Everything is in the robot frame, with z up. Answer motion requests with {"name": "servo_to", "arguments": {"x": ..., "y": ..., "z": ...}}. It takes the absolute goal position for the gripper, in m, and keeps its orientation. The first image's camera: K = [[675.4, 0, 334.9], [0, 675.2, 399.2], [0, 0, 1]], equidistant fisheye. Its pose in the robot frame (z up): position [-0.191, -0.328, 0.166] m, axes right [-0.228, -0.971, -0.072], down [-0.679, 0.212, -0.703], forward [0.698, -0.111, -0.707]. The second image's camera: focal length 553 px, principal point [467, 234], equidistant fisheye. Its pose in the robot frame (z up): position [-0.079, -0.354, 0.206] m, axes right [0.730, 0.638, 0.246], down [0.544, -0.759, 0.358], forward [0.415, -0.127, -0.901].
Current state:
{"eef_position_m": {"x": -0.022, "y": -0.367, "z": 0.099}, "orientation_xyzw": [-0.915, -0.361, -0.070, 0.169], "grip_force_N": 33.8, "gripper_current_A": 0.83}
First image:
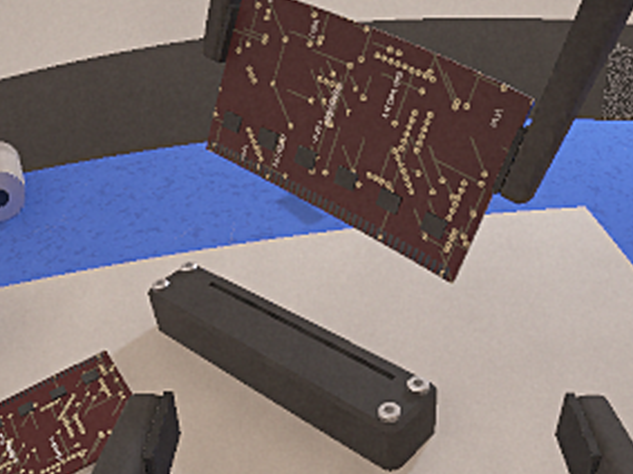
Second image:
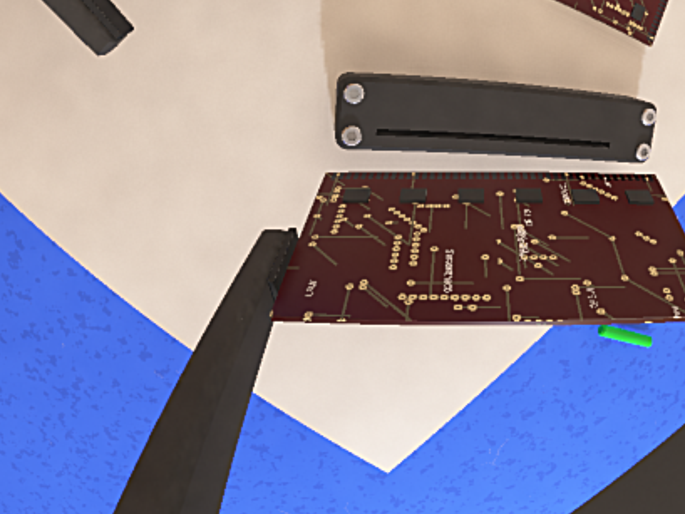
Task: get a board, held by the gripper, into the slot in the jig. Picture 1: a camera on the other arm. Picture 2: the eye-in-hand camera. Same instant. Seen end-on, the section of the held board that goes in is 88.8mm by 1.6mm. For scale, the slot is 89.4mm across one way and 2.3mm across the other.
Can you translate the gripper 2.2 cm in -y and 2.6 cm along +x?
{"name": "servo_to", "arguments": {"x": 0.004, "y": -0.389, "z": 0.099}}
